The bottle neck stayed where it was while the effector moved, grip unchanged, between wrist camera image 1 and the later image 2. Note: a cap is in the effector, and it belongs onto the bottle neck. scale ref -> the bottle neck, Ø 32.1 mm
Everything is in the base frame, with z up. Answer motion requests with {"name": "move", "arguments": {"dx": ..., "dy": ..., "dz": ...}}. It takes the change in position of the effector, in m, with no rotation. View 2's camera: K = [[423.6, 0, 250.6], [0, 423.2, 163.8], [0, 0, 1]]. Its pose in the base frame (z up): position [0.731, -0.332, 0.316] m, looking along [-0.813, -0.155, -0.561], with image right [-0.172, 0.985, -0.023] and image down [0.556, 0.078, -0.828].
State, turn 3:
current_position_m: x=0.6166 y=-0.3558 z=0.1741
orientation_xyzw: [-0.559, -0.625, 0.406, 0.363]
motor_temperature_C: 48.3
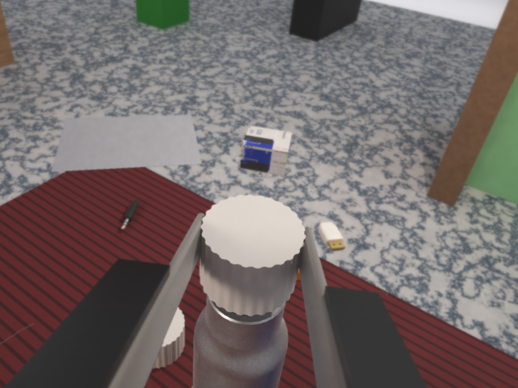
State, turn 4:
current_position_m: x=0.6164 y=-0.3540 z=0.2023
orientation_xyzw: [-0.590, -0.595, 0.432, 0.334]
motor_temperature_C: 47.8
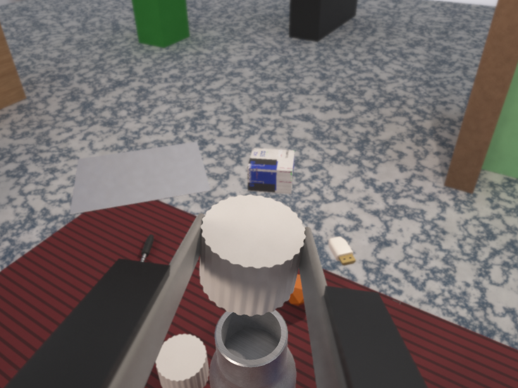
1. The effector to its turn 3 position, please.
{"name": "move", "arguments": {"dx": 0.0002, "dy": -0.0018, "dz": -0.0282}}
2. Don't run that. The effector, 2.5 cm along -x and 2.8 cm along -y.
{"name": "move", "arguments": {"dx": -0.0250, "dy": -0.0280, "dz": 0.0000}}
